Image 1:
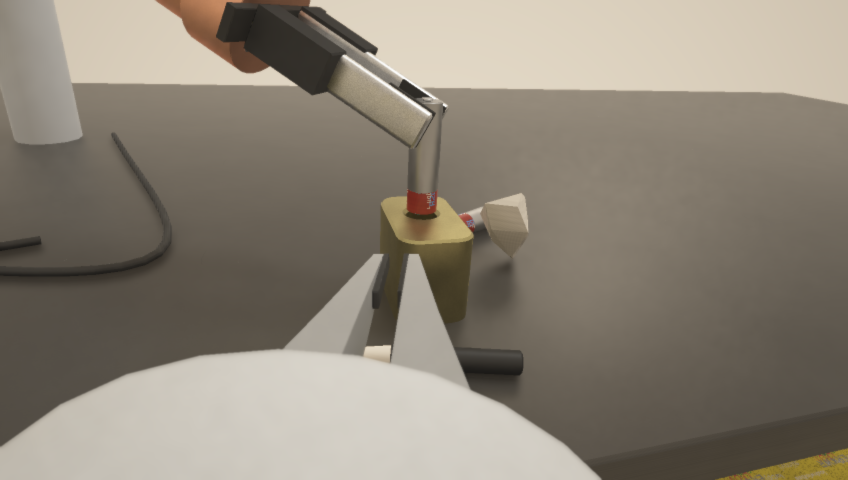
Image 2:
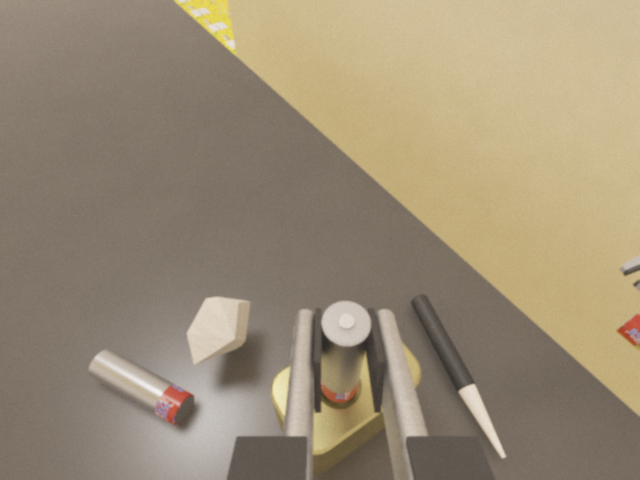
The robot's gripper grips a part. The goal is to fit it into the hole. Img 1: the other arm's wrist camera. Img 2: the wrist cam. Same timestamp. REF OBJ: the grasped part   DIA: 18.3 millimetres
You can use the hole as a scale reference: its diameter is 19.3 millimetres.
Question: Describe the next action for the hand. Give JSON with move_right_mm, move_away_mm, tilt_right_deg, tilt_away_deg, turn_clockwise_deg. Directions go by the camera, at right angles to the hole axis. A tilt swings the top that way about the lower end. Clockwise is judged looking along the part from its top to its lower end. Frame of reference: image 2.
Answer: {"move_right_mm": -0.2, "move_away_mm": 0.0, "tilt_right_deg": 0, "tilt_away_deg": 0, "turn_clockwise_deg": 0}
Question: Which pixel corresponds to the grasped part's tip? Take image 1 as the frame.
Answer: x=421, y=209
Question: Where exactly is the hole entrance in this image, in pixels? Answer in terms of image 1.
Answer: x=421, y=212
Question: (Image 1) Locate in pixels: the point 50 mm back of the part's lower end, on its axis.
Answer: x=425, y=127
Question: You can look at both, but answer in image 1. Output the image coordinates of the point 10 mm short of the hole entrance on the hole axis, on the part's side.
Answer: x=422, y=197
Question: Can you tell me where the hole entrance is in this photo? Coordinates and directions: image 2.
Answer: x=338, y=384
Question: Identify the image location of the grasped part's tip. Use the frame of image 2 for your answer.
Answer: x=339, y=383
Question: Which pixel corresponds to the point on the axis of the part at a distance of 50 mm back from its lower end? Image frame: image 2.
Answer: x=344, y=339
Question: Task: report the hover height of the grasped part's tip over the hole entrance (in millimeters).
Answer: 2.1 mm
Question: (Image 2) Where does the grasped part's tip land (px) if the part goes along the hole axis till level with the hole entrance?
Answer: x=339, y=384
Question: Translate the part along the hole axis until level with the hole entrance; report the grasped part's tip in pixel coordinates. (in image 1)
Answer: x=421, y=212
